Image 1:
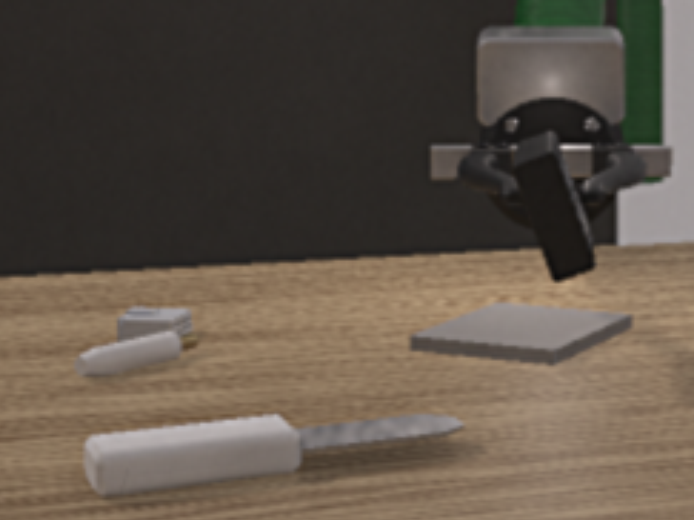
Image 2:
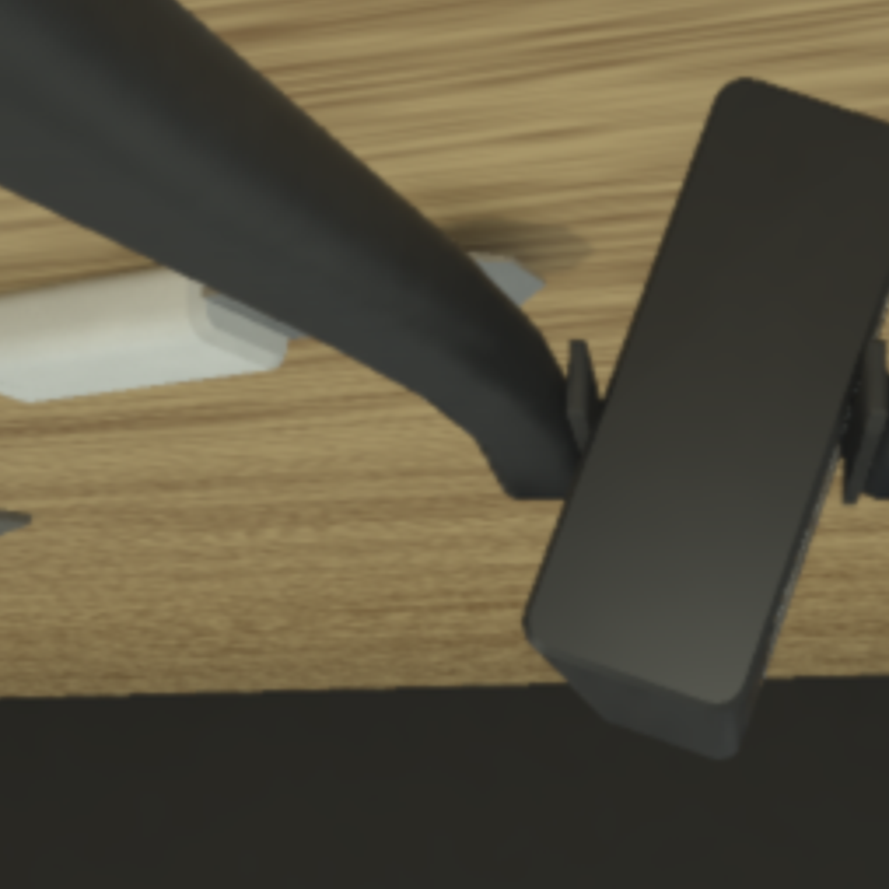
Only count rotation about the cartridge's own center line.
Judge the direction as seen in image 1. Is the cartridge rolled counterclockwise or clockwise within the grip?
counterclockwise

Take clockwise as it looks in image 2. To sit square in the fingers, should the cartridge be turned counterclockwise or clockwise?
counterclockwise

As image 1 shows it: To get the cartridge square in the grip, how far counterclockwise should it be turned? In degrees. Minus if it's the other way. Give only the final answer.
-19.3
